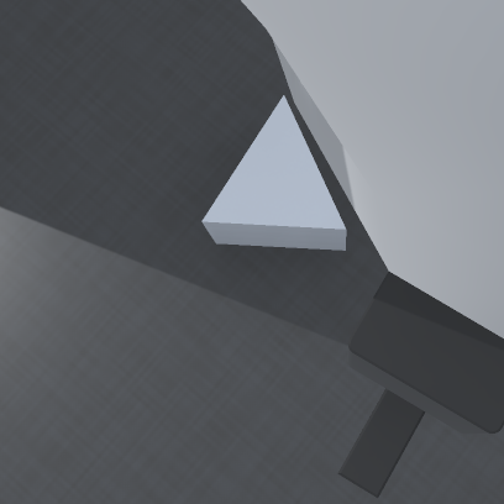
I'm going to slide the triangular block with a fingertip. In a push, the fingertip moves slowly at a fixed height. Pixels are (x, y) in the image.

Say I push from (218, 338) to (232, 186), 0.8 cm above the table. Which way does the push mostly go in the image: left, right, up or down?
up

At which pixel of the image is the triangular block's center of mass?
(280, 194)

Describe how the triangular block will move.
It slides, and turns clockwise by about 55° (seen from above).
